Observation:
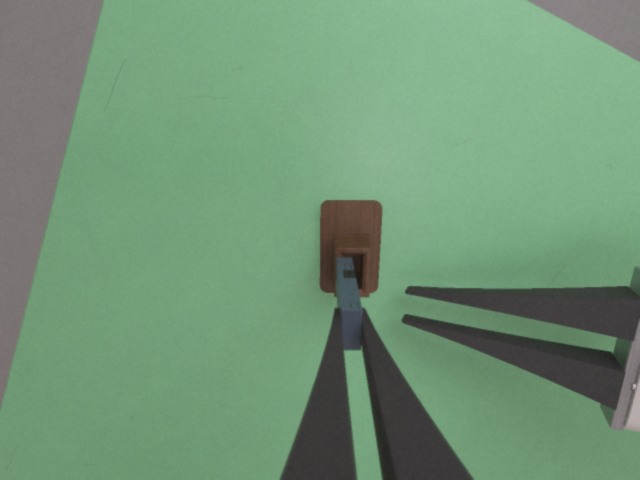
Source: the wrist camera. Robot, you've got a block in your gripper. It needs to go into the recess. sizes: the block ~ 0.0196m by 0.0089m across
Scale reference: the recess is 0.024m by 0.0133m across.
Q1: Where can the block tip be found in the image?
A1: [343, 272]
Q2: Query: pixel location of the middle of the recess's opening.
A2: [352, 273]
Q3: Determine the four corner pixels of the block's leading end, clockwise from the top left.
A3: [336, 257], [351, 257], [350, 287], [336, 287]
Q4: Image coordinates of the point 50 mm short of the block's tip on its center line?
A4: [348, 308]
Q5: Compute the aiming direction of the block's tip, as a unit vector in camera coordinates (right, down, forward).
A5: [0.01, -0.26, 0.96]
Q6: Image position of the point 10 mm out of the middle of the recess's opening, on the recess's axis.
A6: [353, 279]
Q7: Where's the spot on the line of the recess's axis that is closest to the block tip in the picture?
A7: [353, 278]
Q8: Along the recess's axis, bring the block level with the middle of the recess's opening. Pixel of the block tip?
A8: [343, 267]
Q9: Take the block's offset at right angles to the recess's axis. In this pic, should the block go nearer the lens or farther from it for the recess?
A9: Farther
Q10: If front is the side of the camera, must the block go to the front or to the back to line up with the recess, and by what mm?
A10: To the back, 4.8 mm.
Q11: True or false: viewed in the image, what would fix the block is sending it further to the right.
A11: True
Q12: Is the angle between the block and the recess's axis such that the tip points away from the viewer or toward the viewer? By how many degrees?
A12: away, 2°
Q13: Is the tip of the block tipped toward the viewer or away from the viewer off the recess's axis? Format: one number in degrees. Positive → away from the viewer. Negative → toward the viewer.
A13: 2
